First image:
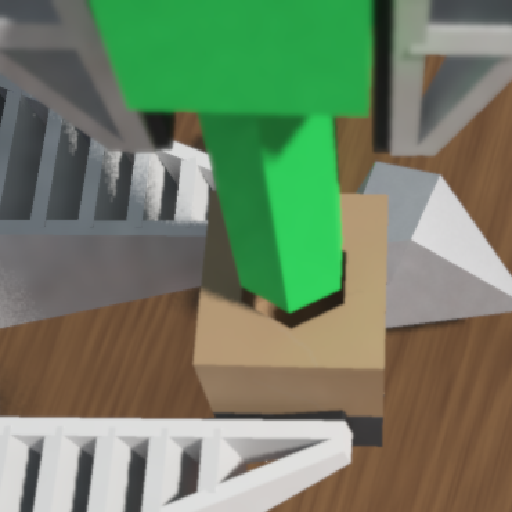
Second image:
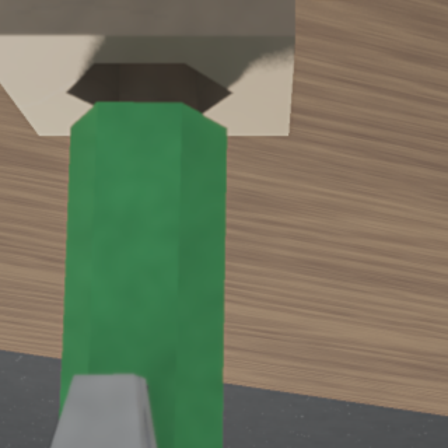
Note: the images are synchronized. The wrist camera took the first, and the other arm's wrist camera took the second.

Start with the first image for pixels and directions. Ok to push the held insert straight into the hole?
Yes. It's lined up and straight, so slide it straight in.
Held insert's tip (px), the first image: (292, 262)
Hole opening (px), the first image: (294, 276)
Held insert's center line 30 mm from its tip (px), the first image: (263, 64)
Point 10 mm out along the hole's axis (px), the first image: (286, 225)
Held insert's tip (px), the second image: (148, 127)
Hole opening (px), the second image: (149, 92)
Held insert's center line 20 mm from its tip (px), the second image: (142, 370)
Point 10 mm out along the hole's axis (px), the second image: (147, 211)
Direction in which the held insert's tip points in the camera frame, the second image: [0.01, -0.99, 0.12]
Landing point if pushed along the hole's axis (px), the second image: (149, 92)
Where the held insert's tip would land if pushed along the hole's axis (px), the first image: (294, 276)
